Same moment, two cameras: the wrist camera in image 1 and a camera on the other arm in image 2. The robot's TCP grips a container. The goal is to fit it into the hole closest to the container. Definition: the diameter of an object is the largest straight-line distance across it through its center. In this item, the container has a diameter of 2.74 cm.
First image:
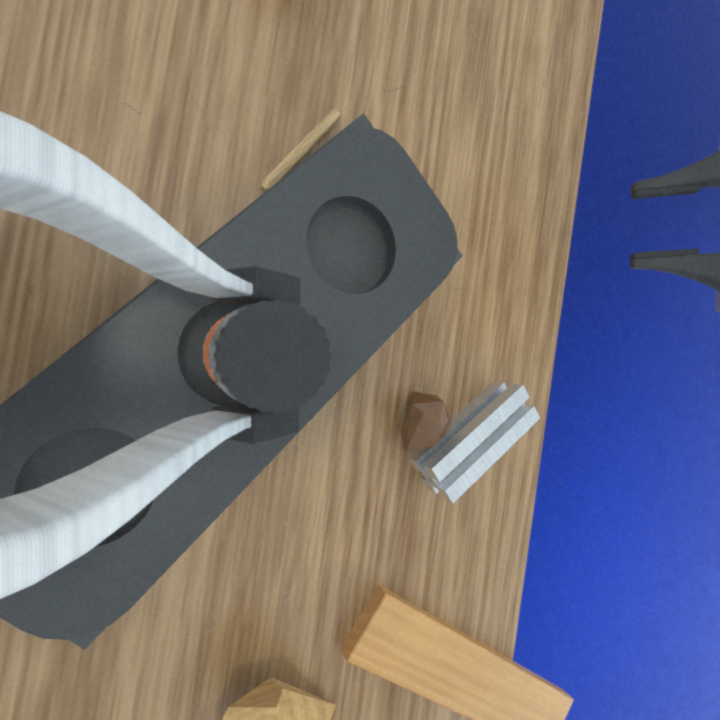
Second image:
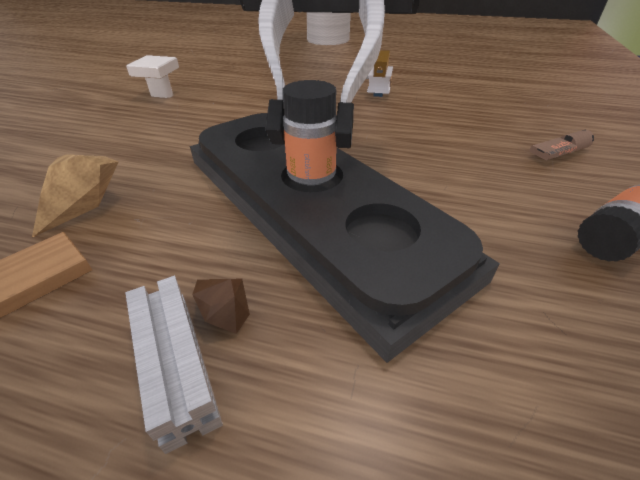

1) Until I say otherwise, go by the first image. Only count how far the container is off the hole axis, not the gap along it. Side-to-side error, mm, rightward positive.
3 mm
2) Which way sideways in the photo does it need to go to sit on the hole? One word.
left
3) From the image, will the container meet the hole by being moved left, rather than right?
Yes
